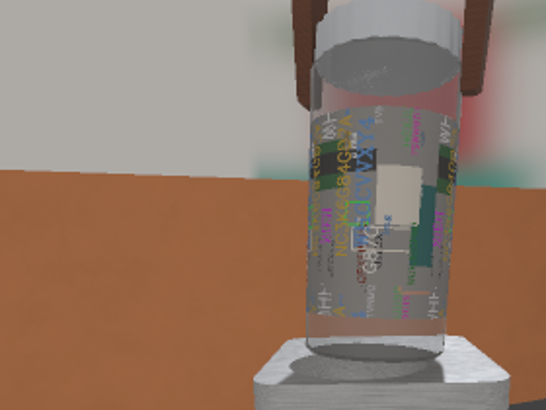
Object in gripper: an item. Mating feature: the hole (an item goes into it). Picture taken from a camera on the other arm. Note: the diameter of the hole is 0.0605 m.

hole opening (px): (358, 363)
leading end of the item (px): (373, 351)
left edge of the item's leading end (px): (310, 349)
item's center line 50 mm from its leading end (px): (379, 232)
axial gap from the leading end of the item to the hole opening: 5.4 mm
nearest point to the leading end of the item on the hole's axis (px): (357, 350)
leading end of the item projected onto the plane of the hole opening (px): (373, 363)
